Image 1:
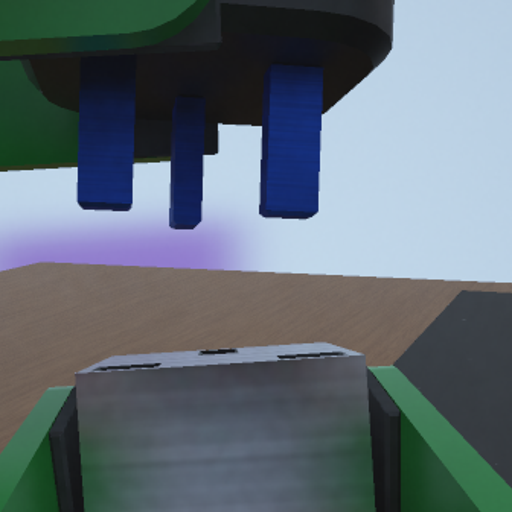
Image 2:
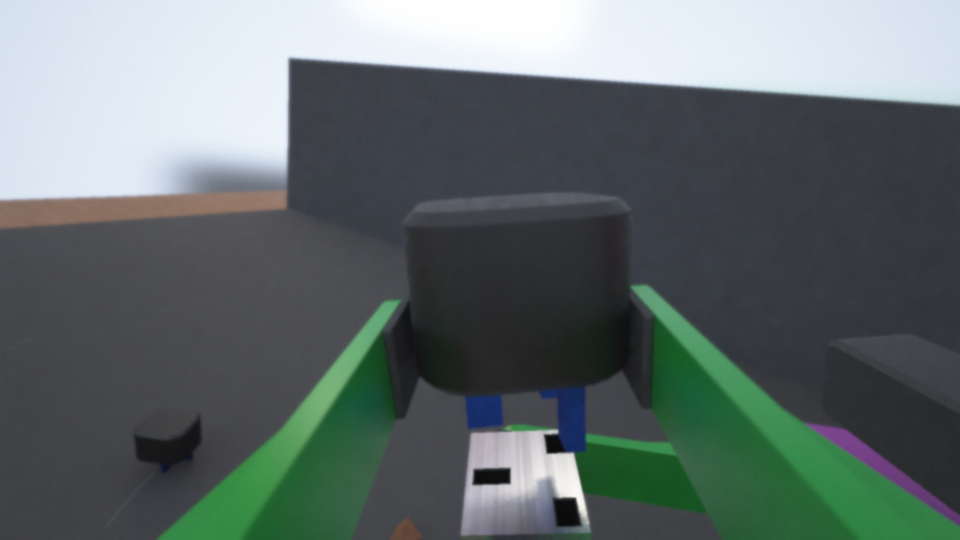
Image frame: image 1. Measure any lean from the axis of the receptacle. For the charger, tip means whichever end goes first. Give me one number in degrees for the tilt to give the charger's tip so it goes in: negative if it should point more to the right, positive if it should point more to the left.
-6°
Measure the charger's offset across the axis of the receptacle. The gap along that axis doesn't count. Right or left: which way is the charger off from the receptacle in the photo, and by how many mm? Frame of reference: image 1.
Left, 2.6 mm
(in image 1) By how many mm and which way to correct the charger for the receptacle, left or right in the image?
2.6 mm right
